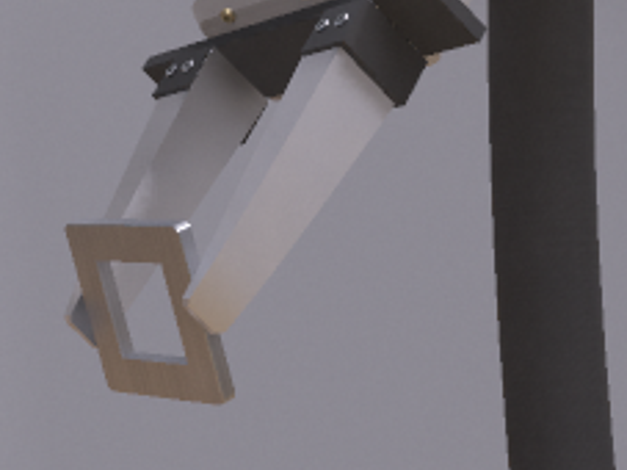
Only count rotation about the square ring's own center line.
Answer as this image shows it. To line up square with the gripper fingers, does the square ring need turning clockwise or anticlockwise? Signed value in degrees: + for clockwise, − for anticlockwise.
-8
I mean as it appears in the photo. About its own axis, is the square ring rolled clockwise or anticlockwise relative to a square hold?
clockwise
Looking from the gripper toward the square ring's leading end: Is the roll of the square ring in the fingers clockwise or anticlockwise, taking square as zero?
anticlockwise
